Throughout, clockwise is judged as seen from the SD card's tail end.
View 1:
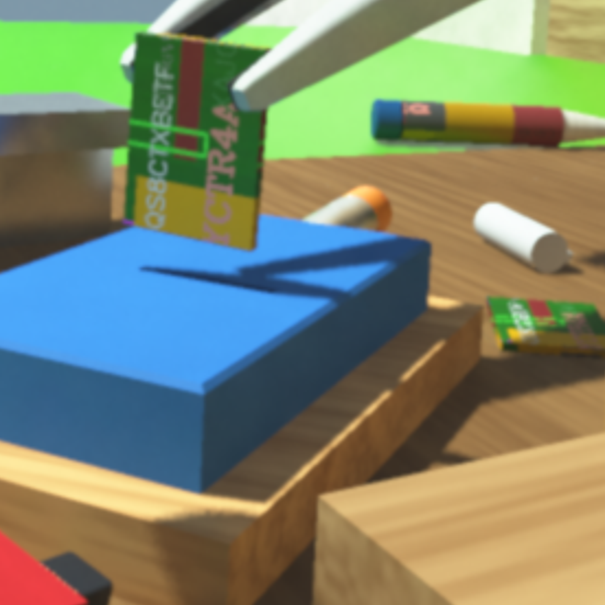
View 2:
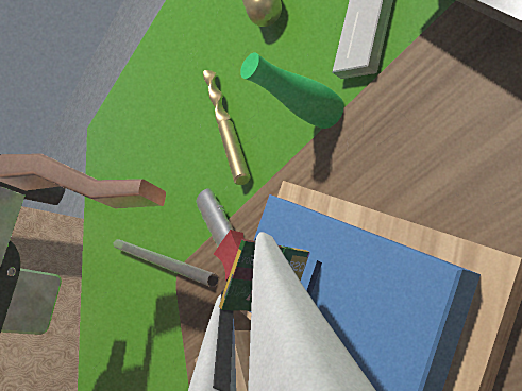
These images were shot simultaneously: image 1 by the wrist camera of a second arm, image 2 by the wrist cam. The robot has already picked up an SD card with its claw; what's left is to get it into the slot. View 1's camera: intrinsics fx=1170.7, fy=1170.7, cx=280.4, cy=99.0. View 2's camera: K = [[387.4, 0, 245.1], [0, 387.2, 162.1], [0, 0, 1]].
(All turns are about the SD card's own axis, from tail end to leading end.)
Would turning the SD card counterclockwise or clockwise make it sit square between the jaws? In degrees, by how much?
18.8 degrees clockwise
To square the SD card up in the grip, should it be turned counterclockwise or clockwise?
clockwise
